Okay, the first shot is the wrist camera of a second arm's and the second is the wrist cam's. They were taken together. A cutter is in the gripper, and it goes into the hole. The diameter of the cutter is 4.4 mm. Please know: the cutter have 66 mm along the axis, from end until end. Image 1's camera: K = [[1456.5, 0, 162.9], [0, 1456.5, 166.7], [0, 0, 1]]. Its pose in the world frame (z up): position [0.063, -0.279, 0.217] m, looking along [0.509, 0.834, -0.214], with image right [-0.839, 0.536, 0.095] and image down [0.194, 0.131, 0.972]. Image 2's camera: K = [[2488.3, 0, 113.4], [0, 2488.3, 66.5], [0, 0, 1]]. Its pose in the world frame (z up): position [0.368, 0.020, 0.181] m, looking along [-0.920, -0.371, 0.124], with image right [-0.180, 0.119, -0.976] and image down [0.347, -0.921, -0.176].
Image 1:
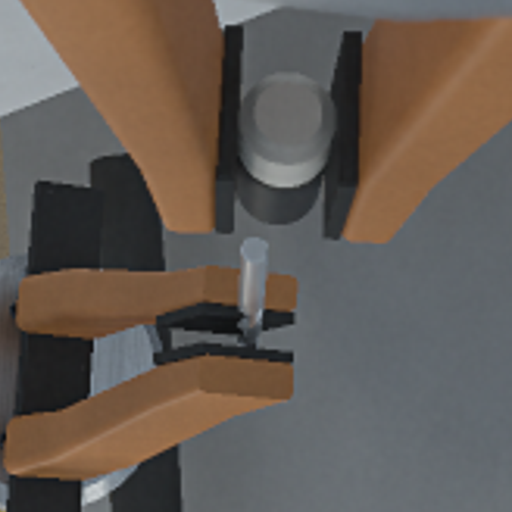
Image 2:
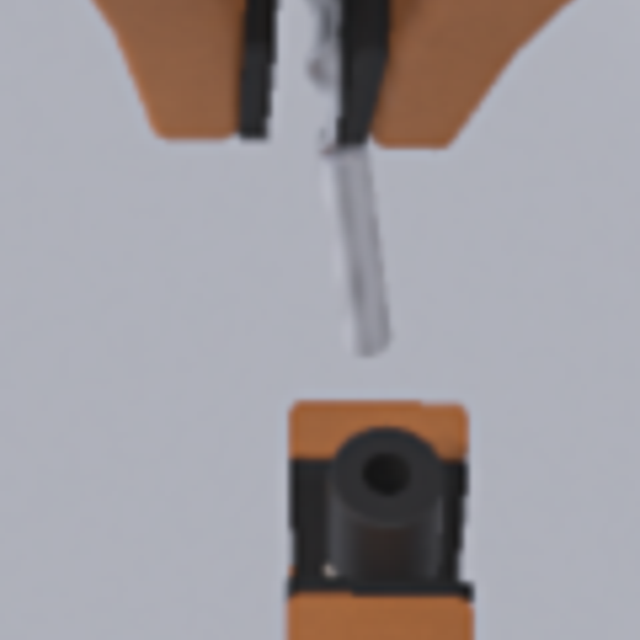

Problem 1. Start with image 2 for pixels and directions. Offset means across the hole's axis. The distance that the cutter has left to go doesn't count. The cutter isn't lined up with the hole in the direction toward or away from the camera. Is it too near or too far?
Too near
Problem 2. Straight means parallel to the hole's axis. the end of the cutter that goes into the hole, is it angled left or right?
right
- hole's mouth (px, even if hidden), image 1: [277, 185]
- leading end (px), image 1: [254, 249]
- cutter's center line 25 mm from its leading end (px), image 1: [251, 295]
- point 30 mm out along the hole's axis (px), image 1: [269, 237]
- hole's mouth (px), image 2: [387, 473]
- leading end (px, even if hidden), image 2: [367, 339]
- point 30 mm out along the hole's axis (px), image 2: [394, 307]
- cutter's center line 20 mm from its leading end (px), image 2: [349, 209]
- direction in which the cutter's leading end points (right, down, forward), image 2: [0.15, 0.63, 0.77]
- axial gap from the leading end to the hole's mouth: 28.1 mm
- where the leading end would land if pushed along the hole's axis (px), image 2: [363, 493]
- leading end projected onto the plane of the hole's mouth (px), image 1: [260, 201]
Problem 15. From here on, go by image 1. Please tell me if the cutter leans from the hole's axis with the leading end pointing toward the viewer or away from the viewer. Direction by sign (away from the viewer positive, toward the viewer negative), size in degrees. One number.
4.9
